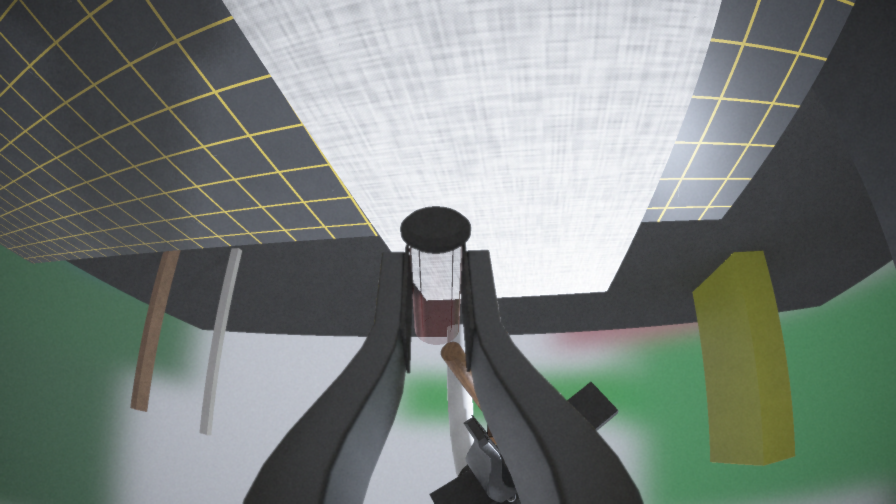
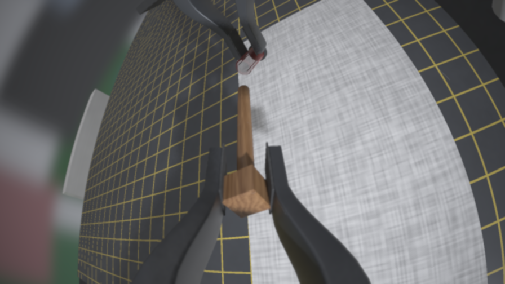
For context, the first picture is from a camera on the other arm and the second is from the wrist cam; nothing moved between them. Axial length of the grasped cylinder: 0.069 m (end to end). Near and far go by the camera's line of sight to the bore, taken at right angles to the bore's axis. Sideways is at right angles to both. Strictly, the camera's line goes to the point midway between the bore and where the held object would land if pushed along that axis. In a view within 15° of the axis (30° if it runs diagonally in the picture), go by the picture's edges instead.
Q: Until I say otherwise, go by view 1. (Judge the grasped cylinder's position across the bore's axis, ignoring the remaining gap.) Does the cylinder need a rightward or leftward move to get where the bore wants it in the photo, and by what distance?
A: Leftward, 3.5 mm
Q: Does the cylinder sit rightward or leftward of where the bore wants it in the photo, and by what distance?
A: Rightward, 3.5 mm
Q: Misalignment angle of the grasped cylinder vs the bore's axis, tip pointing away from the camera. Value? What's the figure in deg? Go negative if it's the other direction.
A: -8
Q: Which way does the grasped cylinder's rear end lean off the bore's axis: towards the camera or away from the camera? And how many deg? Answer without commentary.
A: away, 8°
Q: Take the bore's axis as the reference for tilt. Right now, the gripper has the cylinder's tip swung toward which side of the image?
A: Left
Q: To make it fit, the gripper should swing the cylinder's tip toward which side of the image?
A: Right
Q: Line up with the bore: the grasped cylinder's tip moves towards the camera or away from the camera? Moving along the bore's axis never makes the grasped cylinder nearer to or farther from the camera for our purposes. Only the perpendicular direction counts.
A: towards
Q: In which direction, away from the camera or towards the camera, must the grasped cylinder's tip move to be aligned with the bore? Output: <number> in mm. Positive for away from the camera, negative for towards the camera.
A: -7.2
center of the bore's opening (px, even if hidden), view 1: (436, 328)
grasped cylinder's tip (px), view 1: (450, 351)
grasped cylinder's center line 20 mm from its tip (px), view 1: (471, 382)
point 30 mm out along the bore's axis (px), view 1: (437, 399)
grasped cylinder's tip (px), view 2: (243, 90)
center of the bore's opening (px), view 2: (243, 67)
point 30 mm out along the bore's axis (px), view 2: (221, 92)
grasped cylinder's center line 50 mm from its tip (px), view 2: (245, 158)
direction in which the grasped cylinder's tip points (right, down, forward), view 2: [-0.02, -0.66, 0.75]
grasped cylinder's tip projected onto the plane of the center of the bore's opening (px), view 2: (254, 76)
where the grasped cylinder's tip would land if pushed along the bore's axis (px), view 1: (452, 305)
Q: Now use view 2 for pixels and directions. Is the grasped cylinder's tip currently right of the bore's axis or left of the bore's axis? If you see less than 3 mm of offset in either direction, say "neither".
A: right
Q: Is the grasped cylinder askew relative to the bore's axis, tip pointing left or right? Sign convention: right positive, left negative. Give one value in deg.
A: -16
